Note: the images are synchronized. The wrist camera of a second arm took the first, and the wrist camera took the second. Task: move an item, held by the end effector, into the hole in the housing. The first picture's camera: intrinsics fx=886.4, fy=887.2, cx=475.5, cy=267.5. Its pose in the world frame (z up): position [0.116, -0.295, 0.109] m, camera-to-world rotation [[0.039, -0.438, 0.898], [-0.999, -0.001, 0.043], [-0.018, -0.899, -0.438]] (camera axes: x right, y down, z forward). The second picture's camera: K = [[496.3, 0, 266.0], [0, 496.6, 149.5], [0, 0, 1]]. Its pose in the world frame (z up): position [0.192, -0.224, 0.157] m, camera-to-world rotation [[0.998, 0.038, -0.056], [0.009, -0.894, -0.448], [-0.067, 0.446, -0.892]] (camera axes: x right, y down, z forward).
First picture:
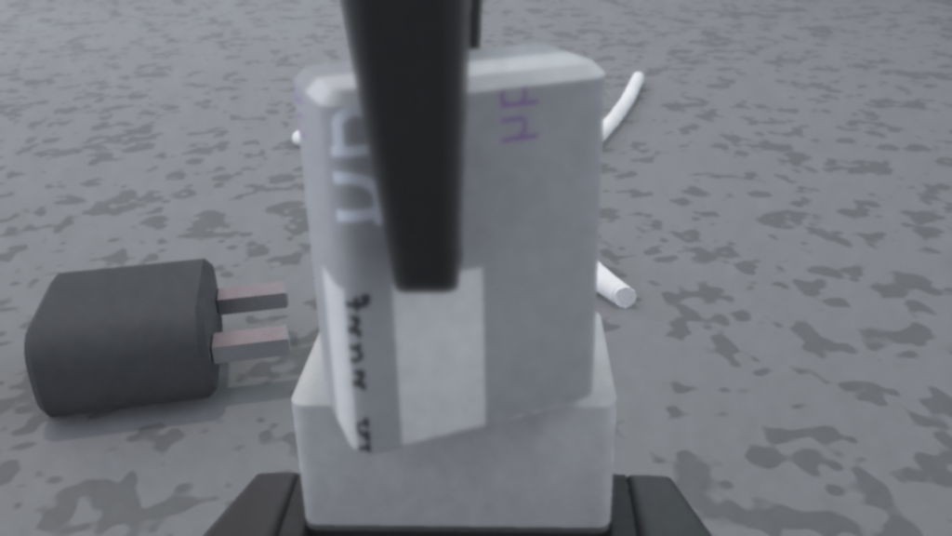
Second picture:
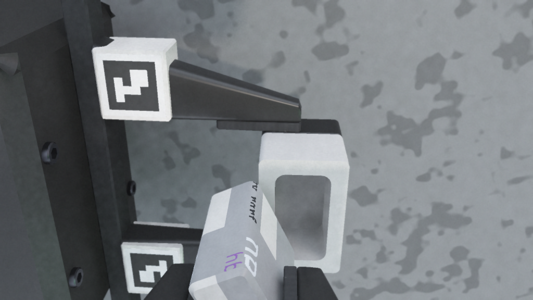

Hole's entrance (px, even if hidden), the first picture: x=458, y=353
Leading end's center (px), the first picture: x=459, y=399
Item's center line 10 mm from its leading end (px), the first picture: x=456, y=301
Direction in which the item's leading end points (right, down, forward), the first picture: [0.02, 0.91, 0.41]
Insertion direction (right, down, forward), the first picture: [0.02, 0.91, 0.41]
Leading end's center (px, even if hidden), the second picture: x=253, y=224
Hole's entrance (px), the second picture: x=301, y=219
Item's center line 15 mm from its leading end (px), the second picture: x=249, y=267
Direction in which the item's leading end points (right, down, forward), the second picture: [0.03, -0.44, 0.90]
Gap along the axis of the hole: 1.4 mm
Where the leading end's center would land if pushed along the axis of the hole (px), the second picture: x=254, y=221
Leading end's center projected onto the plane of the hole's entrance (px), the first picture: x=460, y=412
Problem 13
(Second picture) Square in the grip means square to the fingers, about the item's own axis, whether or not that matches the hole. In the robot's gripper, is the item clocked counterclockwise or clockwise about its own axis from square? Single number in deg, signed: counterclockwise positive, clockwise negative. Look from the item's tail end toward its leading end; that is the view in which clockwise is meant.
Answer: +25
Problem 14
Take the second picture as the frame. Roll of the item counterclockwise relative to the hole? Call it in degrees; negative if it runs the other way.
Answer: +25
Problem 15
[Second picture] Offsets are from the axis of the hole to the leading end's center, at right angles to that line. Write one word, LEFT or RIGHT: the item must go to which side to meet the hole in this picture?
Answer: RIGHT
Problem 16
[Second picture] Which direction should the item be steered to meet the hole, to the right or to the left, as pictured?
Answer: It should be steered to the right.
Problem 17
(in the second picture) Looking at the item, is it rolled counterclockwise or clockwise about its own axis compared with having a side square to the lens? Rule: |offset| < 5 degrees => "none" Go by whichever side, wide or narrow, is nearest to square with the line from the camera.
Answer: Counterclockwise
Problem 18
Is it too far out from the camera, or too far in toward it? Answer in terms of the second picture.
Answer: Too far out from the camera, 0.8 mm.
